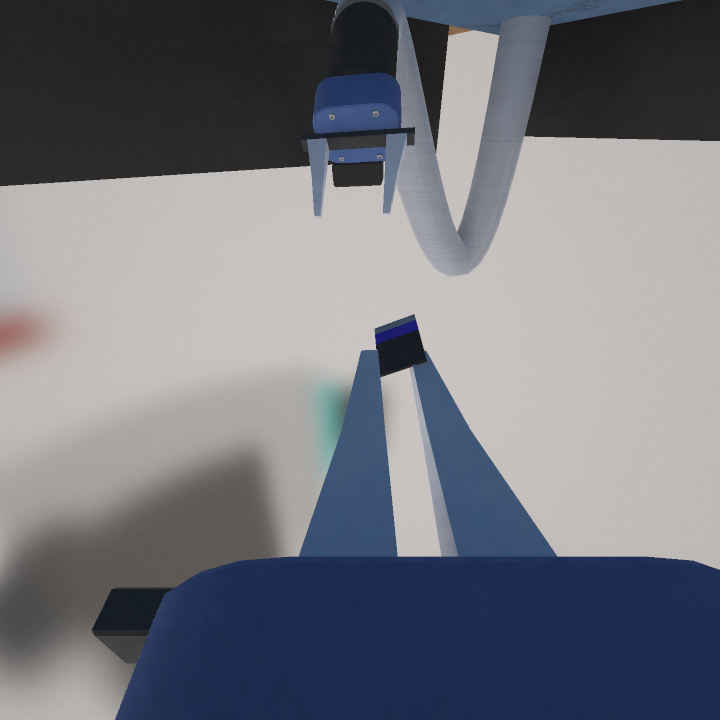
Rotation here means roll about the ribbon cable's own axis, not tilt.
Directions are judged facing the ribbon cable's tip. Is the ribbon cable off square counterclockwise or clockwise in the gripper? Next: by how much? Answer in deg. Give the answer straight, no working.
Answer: 23° clockwise
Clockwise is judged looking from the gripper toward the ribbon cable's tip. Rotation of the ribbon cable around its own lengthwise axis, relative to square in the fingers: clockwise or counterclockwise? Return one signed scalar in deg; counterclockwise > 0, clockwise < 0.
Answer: 23
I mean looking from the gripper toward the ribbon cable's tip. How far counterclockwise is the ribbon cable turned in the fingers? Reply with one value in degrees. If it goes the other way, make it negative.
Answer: 23
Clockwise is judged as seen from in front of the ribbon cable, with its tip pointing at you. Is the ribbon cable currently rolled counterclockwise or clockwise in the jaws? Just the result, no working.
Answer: clockwise
